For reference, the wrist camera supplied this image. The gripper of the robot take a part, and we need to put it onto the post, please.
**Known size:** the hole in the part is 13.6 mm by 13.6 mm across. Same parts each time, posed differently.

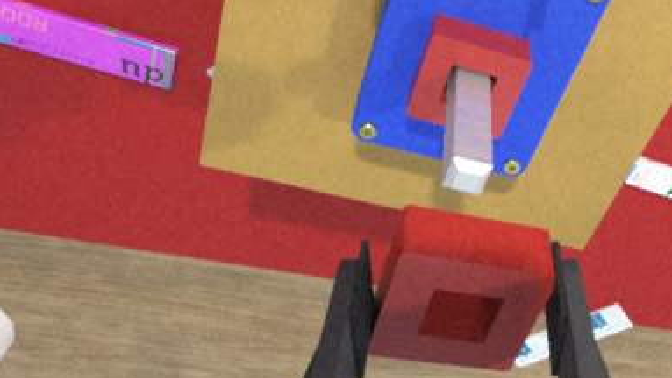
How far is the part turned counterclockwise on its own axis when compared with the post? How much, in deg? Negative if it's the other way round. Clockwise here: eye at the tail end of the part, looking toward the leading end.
1.6
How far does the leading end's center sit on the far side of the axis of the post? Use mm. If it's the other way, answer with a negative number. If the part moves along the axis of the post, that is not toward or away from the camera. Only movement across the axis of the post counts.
-4
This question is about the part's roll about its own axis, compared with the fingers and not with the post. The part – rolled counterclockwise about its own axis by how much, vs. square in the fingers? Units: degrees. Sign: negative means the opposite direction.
-15.4
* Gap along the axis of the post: 31 mm

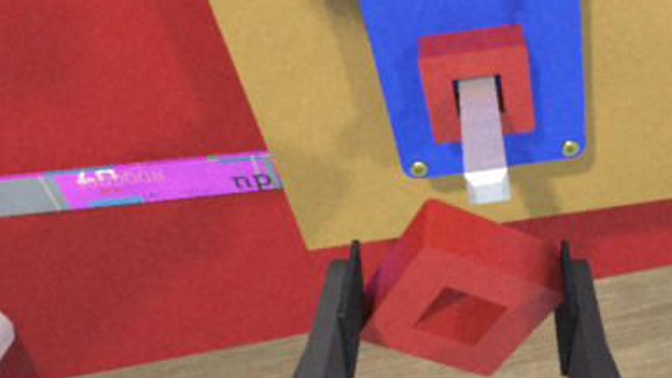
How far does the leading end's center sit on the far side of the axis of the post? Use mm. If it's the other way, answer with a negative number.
-2
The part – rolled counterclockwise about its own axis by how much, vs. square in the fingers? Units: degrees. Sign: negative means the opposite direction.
-27.5
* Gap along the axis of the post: 24 mm

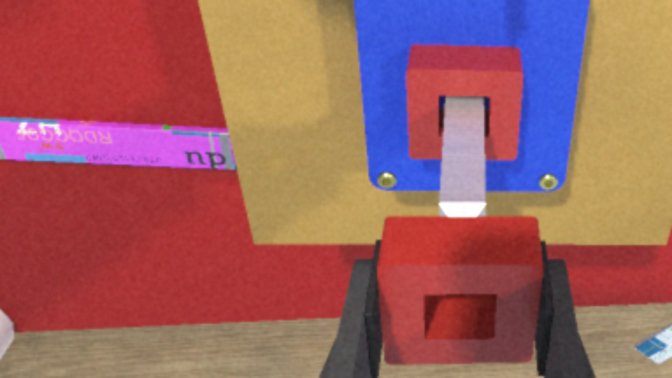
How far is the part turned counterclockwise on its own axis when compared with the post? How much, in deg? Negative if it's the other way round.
0.0
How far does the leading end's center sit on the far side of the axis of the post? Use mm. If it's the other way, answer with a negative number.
0
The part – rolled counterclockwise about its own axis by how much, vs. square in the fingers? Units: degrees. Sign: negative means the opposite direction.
0.0
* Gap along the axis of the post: 12 mm

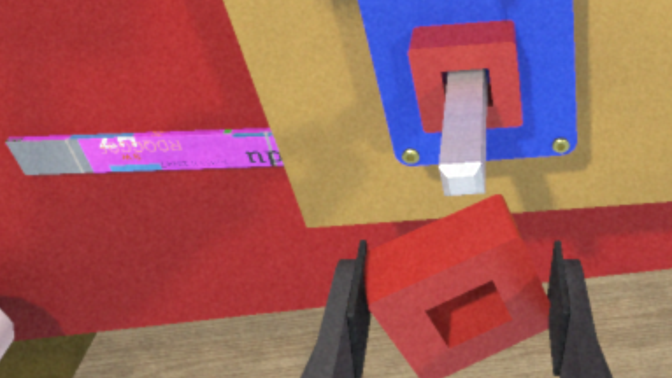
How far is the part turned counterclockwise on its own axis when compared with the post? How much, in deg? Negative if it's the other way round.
11.8
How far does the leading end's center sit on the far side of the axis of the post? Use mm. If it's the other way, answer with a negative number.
-3
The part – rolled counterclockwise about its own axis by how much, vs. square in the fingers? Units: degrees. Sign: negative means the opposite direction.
19.9
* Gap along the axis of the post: 28 mm

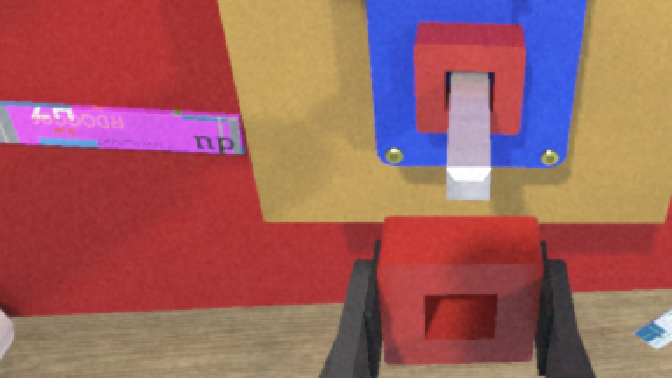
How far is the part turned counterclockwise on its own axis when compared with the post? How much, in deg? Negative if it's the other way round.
0.0
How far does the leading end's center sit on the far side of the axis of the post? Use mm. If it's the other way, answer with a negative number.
1
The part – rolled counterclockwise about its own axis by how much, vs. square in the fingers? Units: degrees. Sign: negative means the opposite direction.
0.0
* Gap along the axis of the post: 22 mm

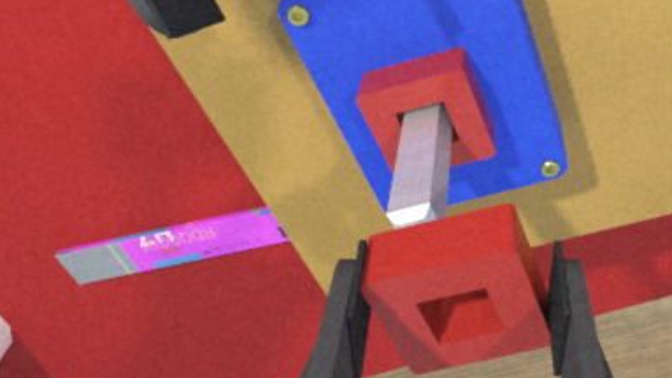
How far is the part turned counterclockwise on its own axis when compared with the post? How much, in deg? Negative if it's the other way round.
-1.2
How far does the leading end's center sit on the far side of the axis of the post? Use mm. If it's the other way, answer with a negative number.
-3
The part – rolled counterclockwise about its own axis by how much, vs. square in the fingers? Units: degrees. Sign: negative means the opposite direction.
18.4
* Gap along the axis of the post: 13 mm

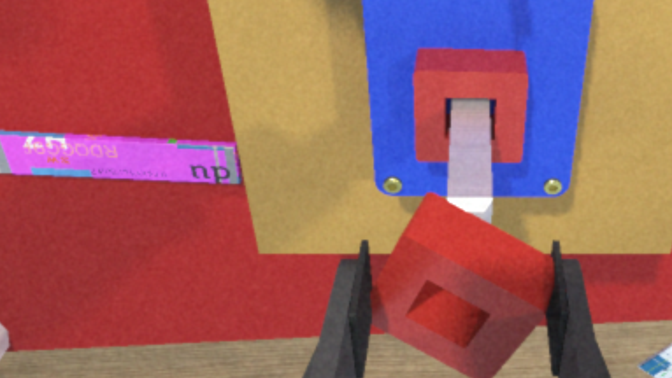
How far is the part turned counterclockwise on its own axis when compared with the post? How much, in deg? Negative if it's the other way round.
-21.3
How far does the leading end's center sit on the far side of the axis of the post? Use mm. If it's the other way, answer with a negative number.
0
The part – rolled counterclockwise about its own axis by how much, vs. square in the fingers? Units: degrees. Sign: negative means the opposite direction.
-21.0
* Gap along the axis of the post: 14 mm

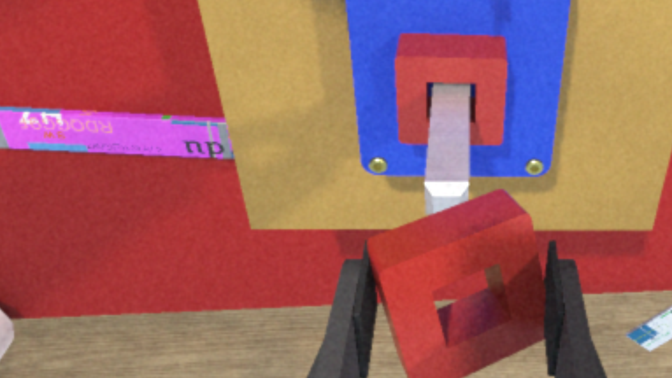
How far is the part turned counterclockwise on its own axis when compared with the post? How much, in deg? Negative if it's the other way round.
10.0
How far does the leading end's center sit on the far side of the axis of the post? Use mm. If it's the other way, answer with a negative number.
-1
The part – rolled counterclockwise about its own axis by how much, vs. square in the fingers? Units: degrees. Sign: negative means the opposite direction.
13.4
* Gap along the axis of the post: 21 mm
